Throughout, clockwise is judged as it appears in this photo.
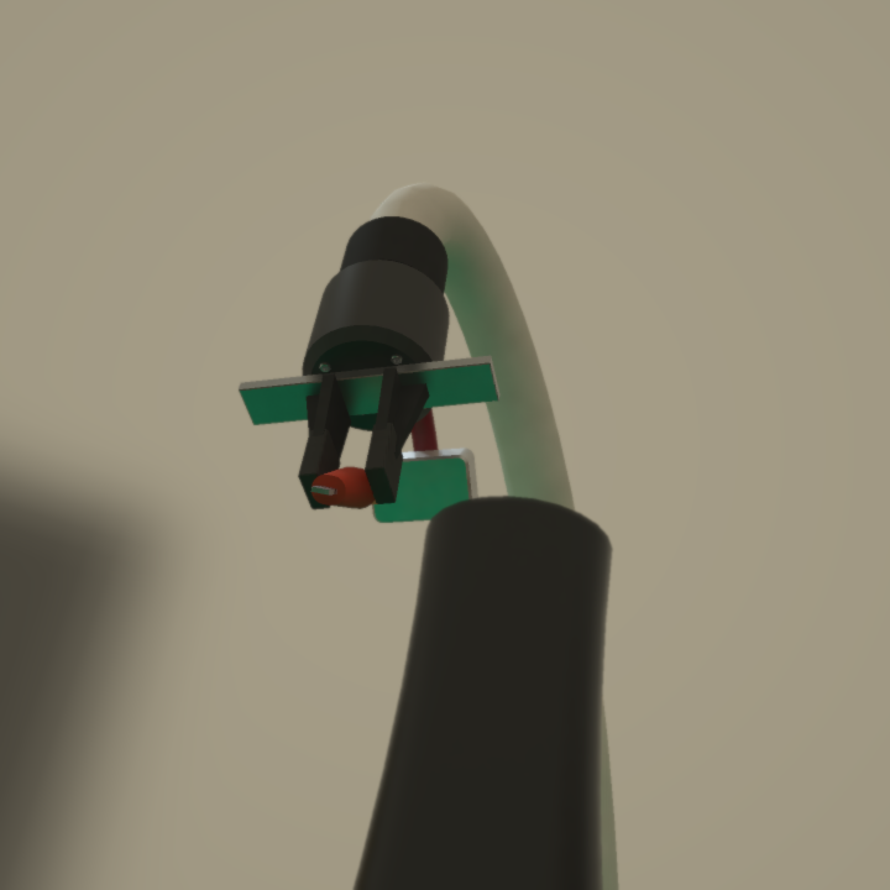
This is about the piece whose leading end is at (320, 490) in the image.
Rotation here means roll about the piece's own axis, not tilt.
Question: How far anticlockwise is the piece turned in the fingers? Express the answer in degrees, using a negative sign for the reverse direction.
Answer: -15
